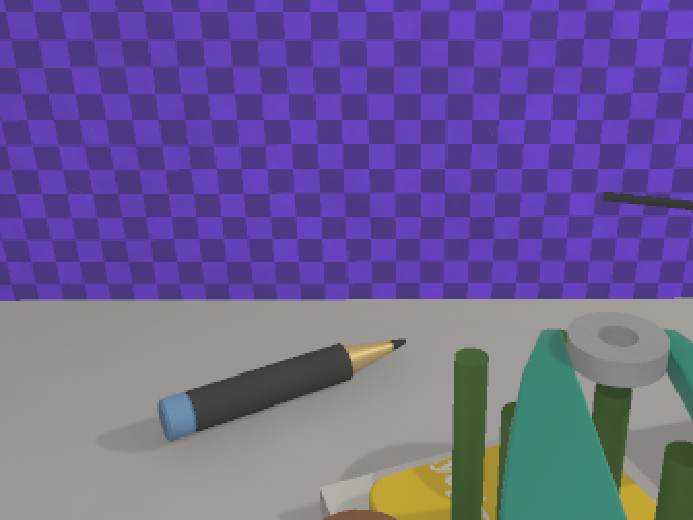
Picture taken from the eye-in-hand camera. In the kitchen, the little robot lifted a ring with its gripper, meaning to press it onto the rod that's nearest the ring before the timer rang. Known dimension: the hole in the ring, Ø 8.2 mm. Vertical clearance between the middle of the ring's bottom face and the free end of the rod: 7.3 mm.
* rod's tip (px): (613, 388)
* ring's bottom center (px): (615, 360)
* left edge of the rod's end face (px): (595, 385)
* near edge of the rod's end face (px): (612, 398)
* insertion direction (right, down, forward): [0.00, 0.92, 0.38]
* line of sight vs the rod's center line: 56°
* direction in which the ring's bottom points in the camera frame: [0.00, 0.92, 0.38]
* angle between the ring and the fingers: 90°
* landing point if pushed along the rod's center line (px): (611, 389)
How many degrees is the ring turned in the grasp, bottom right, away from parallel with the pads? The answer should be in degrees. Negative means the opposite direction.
0
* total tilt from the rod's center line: 0°
